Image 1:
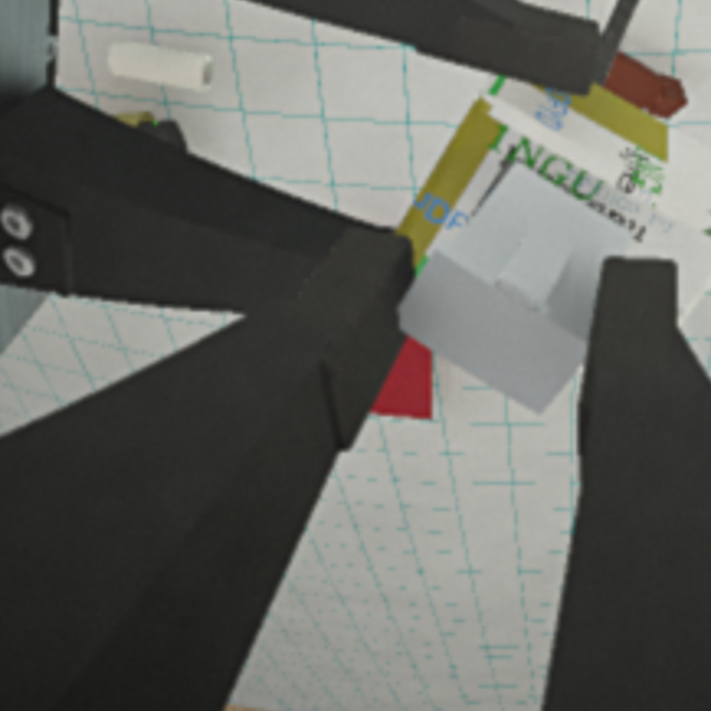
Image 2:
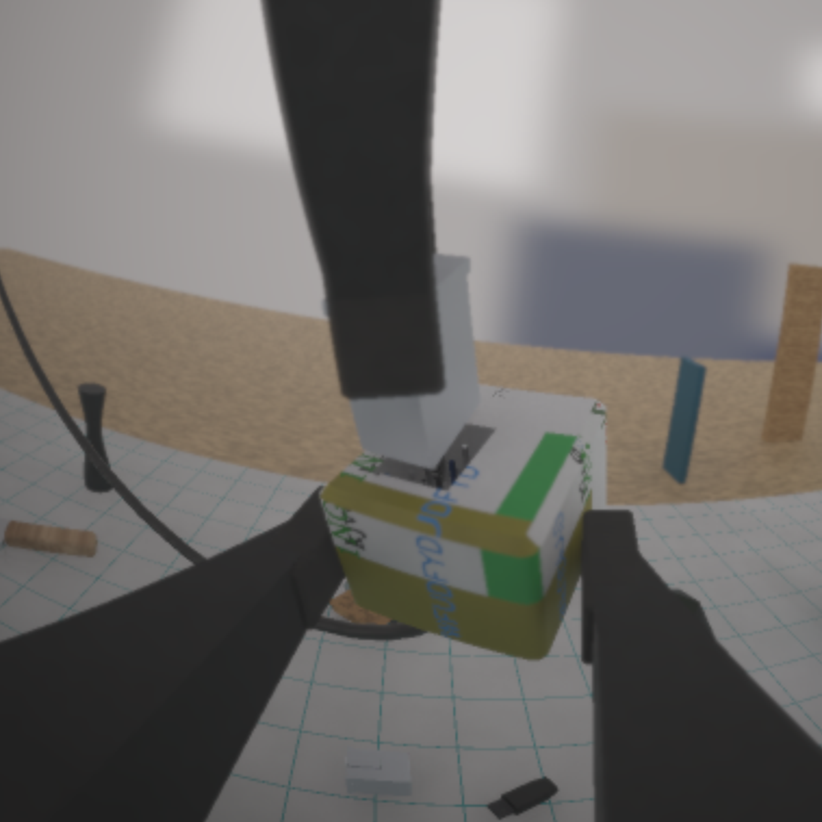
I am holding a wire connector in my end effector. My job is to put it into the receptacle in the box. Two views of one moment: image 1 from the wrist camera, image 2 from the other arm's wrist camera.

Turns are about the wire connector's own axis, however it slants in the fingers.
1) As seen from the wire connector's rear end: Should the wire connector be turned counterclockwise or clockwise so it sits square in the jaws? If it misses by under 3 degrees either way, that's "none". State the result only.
Counterclockwise
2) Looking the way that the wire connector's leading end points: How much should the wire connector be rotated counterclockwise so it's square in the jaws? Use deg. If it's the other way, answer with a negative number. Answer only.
29
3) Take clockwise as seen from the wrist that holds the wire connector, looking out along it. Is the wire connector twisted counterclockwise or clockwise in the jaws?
Clockwise
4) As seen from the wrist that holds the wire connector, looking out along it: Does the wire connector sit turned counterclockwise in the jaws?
No
